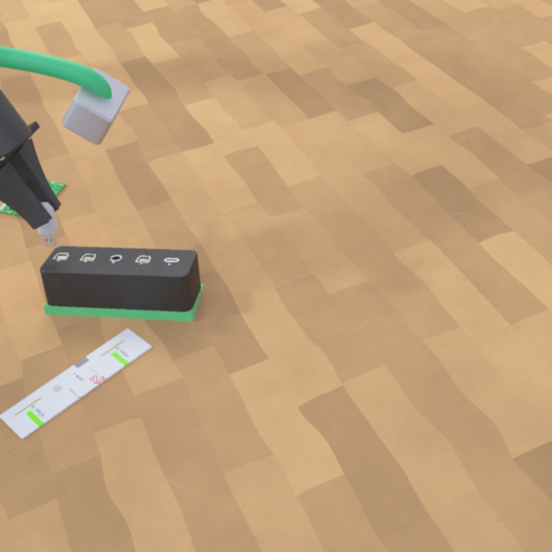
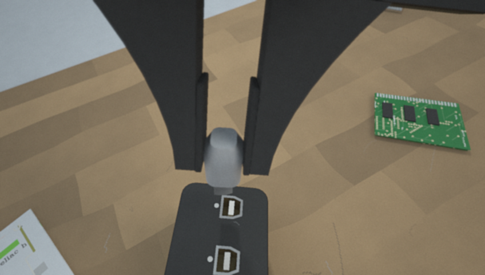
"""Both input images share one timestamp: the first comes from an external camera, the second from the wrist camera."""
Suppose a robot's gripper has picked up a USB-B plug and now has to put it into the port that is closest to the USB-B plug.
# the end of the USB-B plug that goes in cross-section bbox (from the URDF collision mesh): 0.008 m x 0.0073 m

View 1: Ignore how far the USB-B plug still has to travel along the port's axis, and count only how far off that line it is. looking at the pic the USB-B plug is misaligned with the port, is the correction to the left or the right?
to the right
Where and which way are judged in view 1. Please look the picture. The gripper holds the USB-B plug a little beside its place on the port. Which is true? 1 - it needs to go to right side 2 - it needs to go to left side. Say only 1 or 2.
1
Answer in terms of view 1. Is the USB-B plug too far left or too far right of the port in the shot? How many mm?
Left, 5.1 mm
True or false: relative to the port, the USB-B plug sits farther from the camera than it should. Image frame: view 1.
False
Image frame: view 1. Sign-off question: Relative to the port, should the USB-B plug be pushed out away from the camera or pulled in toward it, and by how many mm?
Out away from the camera, 2.2 mm
